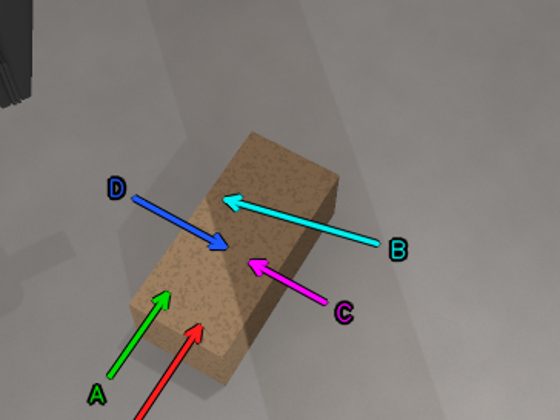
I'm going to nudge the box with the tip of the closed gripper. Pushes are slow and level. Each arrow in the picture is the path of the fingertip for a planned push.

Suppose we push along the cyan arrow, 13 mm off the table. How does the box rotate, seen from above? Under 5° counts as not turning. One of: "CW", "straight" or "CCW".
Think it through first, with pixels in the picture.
The push goes from [377, 243] to [226, 199].
In the picture, it goes mostly left.
The center of mass is at [238, 255].
The push's line passes above the center of mass.
Pushing left, above the center of mass, turns it counterclockwise.
Answer: CCW
